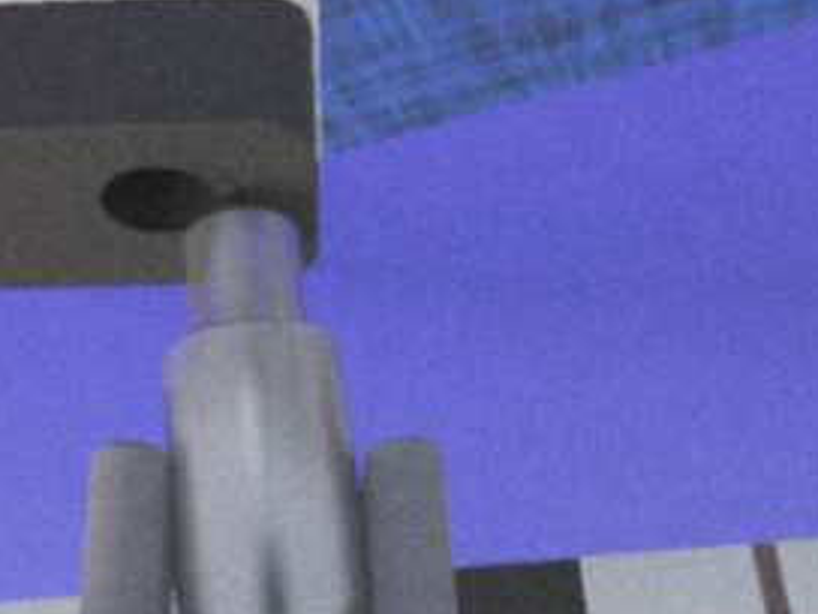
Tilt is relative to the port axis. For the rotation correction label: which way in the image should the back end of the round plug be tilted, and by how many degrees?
Left, 5°
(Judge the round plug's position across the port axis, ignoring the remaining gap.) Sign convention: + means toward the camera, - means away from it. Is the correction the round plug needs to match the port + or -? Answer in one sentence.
The correction is +.
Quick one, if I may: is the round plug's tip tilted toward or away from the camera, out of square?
Toward
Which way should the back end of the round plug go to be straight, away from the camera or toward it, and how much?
Toward the camera, 2 degrees.
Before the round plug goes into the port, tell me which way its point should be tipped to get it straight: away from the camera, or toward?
Away
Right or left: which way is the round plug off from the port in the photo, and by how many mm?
Right, 8 mm
